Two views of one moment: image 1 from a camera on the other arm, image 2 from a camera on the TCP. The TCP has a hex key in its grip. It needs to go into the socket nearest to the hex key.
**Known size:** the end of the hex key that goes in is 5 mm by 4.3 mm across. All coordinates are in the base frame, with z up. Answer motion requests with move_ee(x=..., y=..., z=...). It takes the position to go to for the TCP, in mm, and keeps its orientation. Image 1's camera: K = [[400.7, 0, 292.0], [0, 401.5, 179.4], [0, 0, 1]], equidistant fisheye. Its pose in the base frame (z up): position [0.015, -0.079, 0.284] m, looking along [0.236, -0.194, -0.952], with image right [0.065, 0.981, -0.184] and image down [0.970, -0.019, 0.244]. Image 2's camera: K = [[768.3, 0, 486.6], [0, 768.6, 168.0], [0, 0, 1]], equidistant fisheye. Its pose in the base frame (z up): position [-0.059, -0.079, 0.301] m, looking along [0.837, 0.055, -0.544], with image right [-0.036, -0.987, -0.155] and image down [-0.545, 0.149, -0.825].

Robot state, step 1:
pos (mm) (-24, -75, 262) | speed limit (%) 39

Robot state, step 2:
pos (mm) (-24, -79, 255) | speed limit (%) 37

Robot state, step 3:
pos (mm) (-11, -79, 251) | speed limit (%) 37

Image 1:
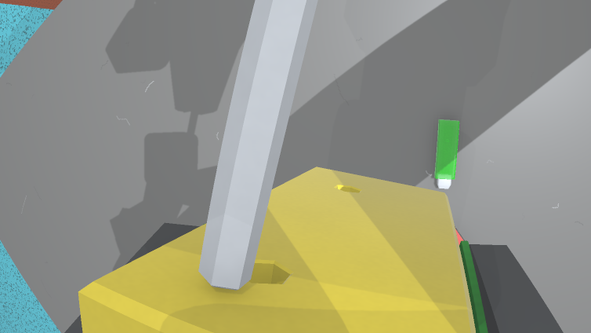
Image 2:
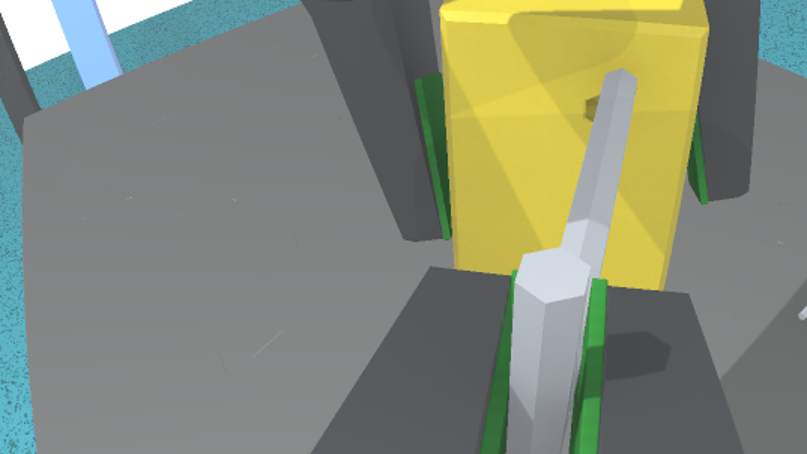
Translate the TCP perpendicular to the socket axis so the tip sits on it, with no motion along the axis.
move_ee(x=-10, y=-76, z=246)
